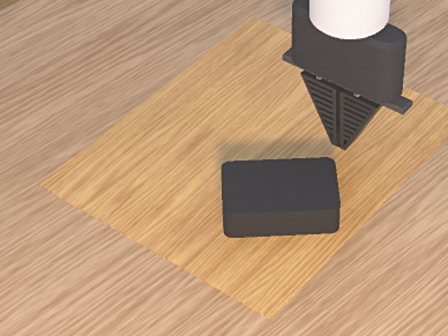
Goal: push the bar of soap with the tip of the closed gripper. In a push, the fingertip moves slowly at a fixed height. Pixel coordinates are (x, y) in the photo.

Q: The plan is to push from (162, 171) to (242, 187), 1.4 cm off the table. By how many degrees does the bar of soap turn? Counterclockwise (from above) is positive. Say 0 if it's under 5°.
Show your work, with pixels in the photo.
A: In the photo, it goes mostly right.
The center of mass is at (280, 196).
The push's line passes through the center of mass.
Pushing right, through the center of mass, slides it with almost no turn.
Answer: 0
